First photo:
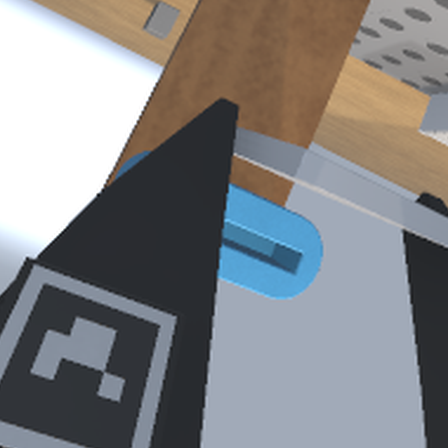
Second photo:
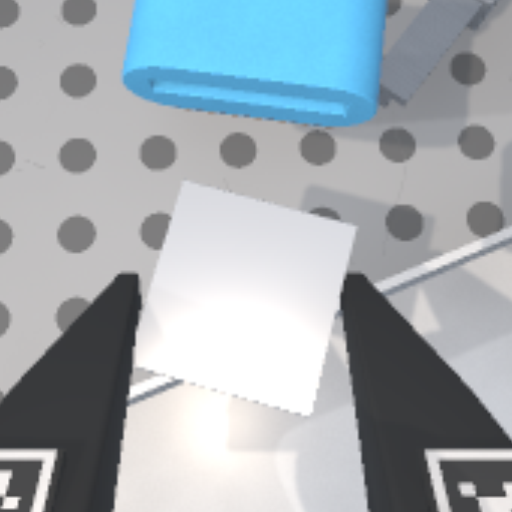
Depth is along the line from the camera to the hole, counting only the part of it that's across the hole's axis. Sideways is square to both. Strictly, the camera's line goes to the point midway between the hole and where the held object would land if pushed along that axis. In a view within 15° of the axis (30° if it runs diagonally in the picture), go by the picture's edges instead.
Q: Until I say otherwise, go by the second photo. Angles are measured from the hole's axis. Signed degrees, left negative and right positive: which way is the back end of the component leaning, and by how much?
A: -8°
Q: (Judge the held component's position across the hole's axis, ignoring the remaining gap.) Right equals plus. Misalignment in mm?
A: 6.7 mm
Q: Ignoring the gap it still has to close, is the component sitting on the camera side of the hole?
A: No
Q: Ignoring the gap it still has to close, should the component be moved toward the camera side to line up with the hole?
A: Yes
